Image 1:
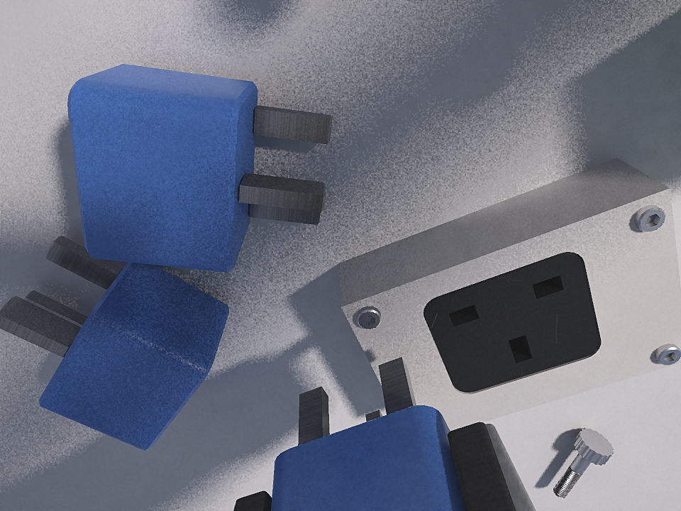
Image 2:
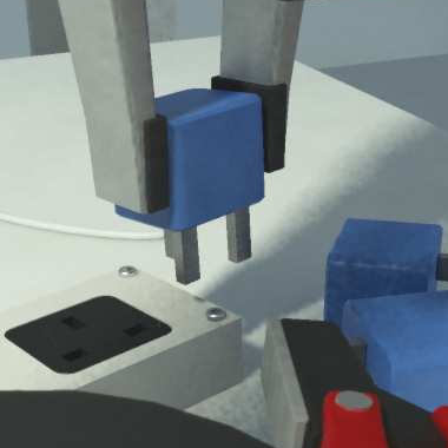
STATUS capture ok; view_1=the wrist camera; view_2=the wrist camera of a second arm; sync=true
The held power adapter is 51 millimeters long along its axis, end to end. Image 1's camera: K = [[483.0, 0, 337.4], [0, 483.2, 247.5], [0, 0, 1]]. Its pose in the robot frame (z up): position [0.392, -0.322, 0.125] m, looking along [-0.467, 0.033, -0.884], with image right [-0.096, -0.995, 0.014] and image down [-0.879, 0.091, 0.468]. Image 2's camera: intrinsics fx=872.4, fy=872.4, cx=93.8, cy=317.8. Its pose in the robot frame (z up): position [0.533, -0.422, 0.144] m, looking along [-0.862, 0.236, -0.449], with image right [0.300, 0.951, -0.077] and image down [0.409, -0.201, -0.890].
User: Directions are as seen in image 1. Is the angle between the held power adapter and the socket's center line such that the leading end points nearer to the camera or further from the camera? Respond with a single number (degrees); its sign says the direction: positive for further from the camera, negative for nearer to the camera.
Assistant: -2.9
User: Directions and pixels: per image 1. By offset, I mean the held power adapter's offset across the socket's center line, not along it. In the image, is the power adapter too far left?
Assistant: Yes
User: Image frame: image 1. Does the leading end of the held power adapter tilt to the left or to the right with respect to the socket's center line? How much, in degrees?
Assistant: Left, 1.0 degrees
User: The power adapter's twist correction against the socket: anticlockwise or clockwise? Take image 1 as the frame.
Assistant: The twist correction is clockwise.
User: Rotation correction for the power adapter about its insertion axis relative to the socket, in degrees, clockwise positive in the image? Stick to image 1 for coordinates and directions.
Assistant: +1.5
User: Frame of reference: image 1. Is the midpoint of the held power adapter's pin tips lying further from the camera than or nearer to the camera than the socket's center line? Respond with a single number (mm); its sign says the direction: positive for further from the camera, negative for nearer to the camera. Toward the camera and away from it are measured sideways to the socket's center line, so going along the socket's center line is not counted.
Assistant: 4
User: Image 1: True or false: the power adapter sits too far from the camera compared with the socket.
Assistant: True
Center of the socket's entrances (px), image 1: [514, 329]
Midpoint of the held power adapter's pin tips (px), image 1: [367, 402]
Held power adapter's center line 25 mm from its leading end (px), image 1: [378, 491]
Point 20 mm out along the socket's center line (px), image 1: [543, 383]
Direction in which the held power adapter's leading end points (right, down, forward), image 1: [-0.05, -0.50, 0.86]
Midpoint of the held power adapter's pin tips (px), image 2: [194, 263]
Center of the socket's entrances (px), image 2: [87, 331]
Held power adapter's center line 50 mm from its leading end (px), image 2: [182, 106]
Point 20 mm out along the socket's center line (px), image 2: [82, 270]
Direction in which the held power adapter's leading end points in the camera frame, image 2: [0.12, 0.90, 0.42]
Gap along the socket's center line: 9 mm
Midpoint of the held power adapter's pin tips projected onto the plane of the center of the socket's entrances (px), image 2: [194, 288]
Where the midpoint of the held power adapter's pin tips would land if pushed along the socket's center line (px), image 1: [365, 379]
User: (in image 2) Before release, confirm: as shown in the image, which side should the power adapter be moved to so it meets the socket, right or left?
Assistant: Left
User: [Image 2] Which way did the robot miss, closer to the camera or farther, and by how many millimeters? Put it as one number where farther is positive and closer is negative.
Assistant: +26 mm
